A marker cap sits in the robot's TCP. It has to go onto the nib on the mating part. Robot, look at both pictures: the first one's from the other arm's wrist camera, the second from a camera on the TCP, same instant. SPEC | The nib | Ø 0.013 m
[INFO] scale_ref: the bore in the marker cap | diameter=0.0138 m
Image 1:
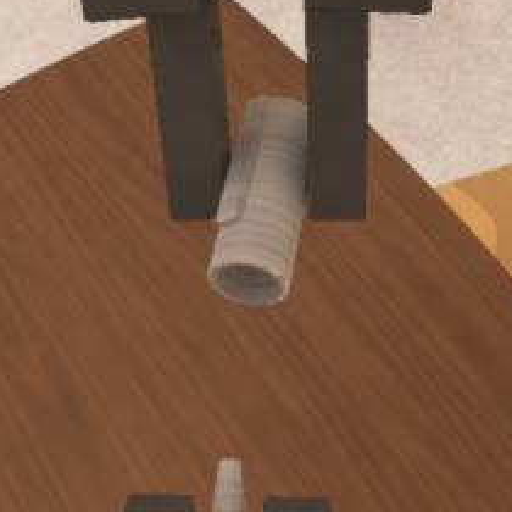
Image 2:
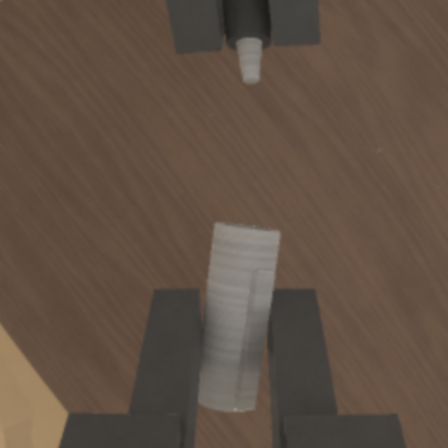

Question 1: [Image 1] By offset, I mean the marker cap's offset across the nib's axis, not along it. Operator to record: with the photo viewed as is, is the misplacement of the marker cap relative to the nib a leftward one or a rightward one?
Rightward
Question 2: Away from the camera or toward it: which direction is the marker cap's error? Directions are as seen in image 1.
Away from the camera.
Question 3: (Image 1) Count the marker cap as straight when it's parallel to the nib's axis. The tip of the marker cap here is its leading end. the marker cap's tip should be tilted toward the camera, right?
no
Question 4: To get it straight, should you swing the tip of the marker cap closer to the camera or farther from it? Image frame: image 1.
farther
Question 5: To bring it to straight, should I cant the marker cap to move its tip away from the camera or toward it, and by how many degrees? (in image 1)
Tip away from the camera, 8°
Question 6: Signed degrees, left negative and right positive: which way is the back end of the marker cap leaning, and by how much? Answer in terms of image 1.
+10°
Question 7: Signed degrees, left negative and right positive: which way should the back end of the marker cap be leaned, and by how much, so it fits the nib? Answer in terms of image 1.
-10°
